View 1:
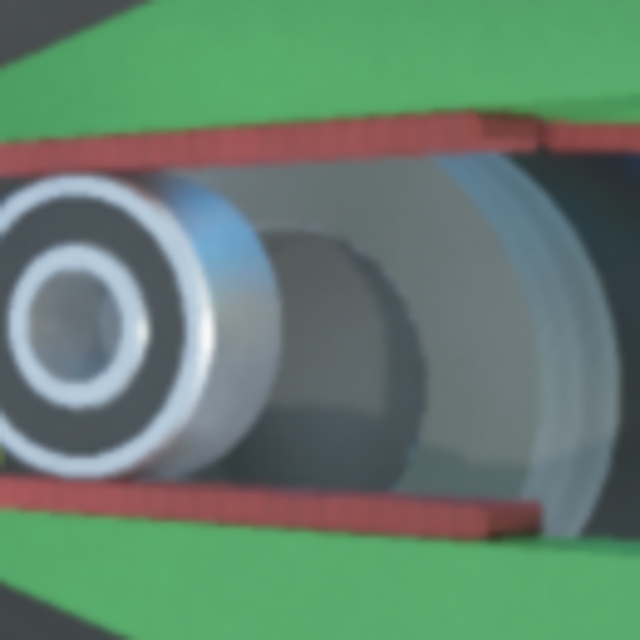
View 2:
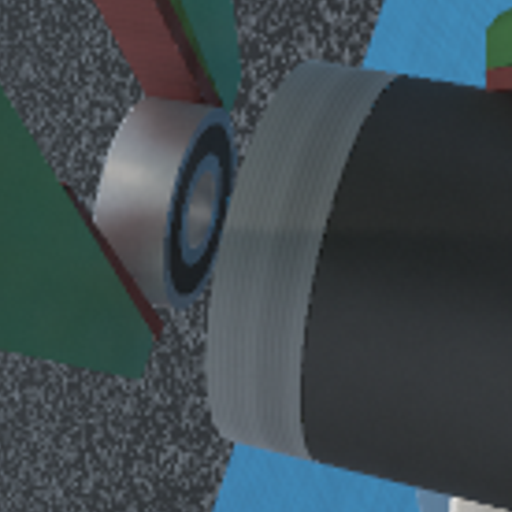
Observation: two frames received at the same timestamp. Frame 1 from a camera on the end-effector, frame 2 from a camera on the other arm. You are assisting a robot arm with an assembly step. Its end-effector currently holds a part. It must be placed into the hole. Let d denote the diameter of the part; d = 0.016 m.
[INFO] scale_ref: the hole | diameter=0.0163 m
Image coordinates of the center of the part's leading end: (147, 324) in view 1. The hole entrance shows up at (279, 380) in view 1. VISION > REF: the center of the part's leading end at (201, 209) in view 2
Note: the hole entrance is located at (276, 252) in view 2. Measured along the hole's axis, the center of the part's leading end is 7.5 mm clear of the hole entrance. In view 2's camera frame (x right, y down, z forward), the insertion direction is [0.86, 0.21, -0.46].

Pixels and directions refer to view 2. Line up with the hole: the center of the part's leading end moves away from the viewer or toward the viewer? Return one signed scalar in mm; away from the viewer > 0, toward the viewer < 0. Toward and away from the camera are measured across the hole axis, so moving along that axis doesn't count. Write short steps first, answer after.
View 2: leading end at (201, 209), hole at (276, 252)
View 1: leading end at (147, 324), hole at (279, 380)
Let g be the gap along the axis, d the offset away from view 2's camera, and s the offset downward in view 2
s ≈ -2.0 mm
In view 2 it looks 6.3 mm out along the axis: 0.96 g - 0.27 d = 6.3
In view 1 it looks 6.3 mm out along the axis: 0.58 g + 0.76 d + 0.3 s = 6.3
Solving: g = 7.5 mm, d = 3.4 mm
Answer: -3.4
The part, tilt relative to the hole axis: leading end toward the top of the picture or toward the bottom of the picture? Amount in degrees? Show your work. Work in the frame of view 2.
Leading end at (201, 209)
10 mm back along its center line: (81, 186)
If it were straight, that would be at (82, 186)
The difference has a component of 0.8 px toward the bottom of the picture
At about 12.59 px/mm, that's 0.8 / 12.59 = 0.1 mm
Its back end leans asin(0.1 / 10) = 1° that way, so its leading end points toward the top of the picture
Answer: 1° up
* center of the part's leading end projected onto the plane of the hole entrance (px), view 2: (294, 228)
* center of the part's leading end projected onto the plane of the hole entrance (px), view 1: (237, 323)
